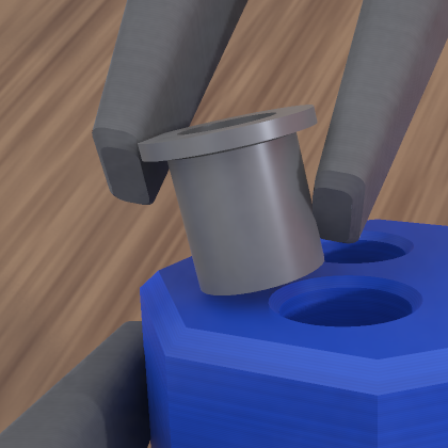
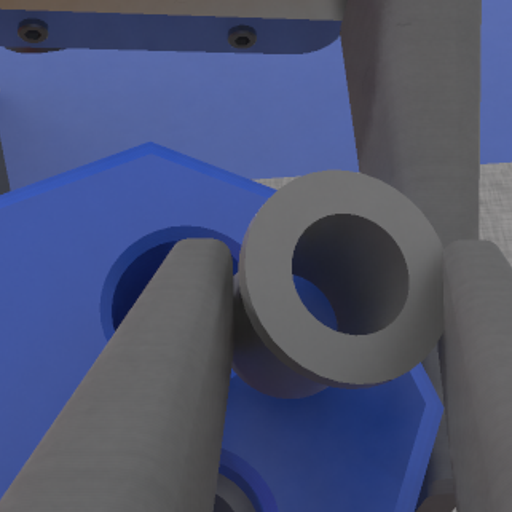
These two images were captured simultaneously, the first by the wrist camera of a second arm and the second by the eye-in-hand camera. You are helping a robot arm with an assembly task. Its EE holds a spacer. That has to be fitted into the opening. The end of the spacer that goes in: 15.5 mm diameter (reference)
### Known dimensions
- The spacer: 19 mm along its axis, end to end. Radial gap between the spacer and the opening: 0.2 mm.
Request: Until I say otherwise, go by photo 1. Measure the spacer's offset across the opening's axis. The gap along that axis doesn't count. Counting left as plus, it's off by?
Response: 10 mm

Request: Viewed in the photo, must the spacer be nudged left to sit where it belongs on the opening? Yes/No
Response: No

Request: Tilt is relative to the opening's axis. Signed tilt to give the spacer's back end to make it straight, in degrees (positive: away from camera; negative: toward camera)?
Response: -1.7°

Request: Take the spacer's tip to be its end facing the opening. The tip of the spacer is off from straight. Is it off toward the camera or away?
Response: toward

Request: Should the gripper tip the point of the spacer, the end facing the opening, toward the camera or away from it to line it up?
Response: Away from it

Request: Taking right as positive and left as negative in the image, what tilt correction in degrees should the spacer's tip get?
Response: -11.2°

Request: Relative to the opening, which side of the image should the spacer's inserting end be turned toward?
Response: Left

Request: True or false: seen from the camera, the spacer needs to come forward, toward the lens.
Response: True
